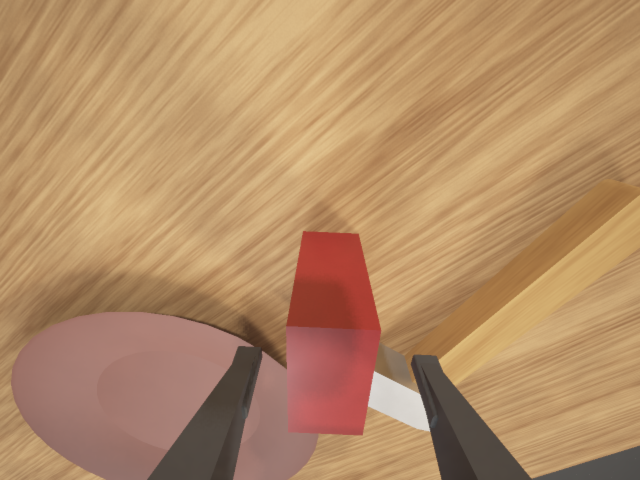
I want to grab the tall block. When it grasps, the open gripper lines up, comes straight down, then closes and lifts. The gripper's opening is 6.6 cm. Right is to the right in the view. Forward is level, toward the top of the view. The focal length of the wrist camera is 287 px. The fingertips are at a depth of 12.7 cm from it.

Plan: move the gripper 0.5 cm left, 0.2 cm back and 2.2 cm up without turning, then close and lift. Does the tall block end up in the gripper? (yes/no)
no

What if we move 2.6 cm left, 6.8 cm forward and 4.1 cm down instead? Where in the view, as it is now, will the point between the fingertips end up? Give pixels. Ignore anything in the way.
(282, 178)

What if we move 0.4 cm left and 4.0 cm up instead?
(328, 457)

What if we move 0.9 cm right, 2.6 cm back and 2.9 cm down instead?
(350, 346)

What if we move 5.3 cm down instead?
(334, 285)
